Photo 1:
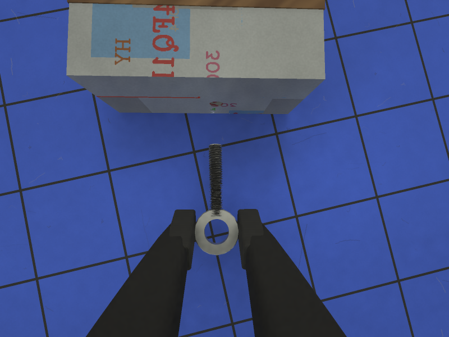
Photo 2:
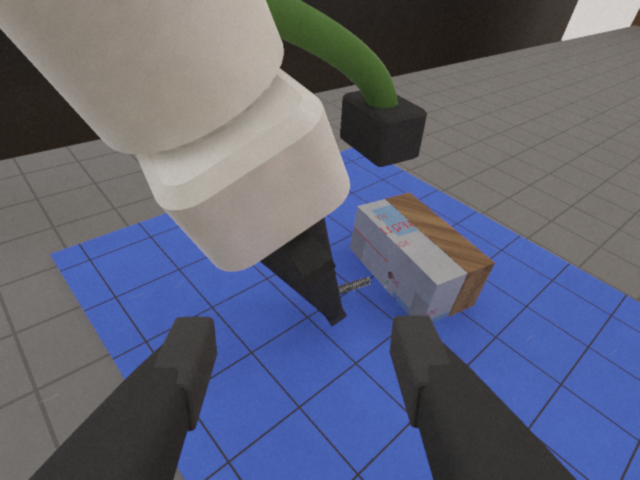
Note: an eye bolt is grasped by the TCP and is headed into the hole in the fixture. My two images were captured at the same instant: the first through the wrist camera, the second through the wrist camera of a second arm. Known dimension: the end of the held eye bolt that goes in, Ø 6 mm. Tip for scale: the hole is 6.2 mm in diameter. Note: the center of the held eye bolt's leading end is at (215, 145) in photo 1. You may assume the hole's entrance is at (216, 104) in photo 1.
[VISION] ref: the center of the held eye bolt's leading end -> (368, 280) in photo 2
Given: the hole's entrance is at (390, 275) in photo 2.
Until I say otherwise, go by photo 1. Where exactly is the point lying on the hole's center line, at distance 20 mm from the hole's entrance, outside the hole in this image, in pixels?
(216, 148)
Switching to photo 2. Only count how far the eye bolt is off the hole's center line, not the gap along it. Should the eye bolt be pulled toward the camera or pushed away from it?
pushed
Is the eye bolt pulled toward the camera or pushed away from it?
pulled
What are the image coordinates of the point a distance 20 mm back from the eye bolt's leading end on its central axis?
(342, 288)
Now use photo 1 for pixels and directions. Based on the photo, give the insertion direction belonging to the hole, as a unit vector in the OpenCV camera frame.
[0.00, -1.00, 0.05]
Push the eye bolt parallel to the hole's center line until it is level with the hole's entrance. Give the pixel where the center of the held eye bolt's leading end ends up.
(215, 102)
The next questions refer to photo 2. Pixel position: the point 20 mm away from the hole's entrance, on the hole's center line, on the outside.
(366, 284)
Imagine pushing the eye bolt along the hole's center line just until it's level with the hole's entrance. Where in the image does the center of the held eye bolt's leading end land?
(391, 272)
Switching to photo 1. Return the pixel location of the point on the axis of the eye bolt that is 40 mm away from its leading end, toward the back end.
(216, 241)
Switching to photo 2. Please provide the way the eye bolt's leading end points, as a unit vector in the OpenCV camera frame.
[0.85, -0.20, 0.49]
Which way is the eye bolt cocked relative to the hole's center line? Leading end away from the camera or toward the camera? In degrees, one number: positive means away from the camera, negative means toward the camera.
4
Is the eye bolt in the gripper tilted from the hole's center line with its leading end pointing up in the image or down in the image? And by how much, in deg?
Down, 2 degrees
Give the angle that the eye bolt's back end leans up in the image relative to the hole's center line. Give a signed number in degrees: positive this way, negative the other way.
2
